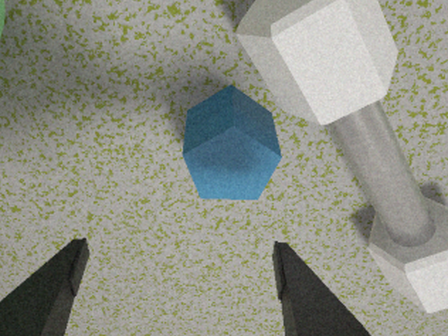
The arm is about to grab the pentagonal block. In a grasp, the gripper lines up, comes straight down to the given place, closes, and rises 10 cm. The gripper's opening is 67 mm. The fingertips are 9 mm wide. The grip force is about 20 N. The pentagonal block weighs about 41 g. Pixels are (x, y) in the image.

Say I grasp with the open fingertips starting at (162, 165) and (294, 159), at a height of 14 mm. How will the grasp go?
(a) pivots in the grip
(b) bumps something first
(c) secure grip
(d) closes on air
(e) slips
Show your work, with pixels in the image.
Way in: clear.
The fingers overlap it by 23 mm from their tips.
Width at the pads: 31 mm
Once gripped, the pads press on it about 20° from head-on.
Weight: about 41 g
Center of mass: (229, 144), 16 mm horizontally from the middle of where it's gripped
The pads can hold that.
Answer: c
